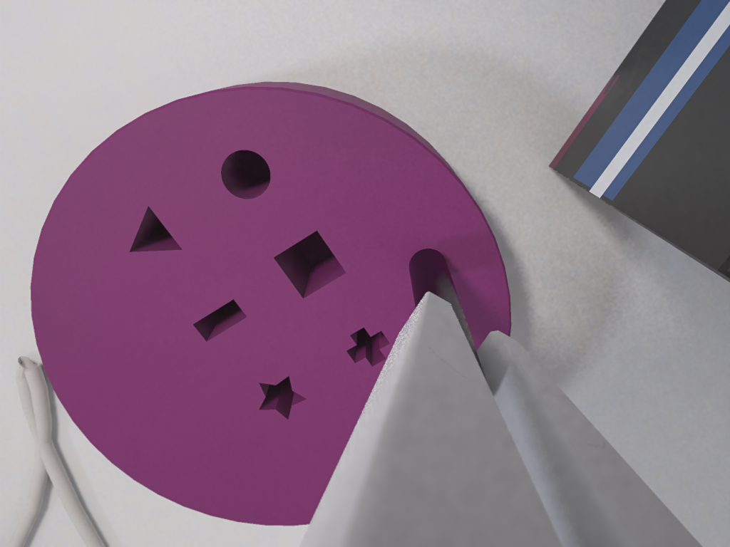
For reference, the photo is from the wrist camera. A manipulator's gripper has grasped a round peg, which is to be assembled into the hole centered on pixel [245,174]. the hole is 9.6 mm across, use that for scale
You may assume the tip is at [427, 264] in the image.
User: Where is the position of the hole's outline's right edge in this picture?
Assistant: [270, 174]

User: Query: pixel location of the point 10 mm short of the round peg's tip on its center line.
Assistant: [432, 283]

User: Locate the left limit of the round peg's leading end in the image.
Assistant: [413, 264]

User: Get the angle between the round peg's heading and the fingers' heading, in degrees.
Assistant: 2°

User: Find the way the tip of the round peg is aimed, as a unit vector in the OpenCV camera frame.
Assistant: [0.01, -0.36, 0.93]

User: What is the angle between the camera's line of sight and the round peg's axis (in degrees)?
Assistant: 21°

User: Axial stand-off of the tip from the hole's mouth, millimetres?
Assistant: 2 mm

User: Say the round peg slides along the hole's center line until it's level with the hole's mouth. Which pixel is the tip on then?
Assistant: [426, 261]

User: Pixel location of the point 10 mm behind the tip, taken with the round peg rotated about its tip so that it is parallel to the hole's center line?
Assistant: [432, 282]

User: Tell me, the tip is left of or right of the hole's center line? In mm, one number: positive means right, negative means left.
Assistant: 36

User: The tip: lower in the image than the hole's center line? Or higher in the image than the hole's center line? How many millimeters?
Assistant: lower, 18 mm

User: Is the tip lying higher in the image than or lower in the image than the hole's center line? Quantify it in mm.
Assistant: lower, 18 mm
